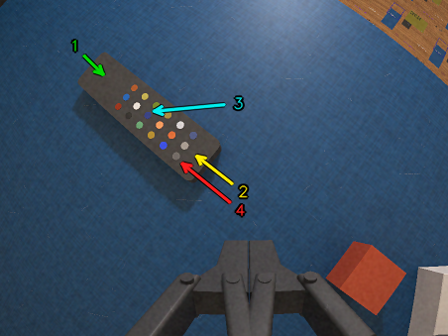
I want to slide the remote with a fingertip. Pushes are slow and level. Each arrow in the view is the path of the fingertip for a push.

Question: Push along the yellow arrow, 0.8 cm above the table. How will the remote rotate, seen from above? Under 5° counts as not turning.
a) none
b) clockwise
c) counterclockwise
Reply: a
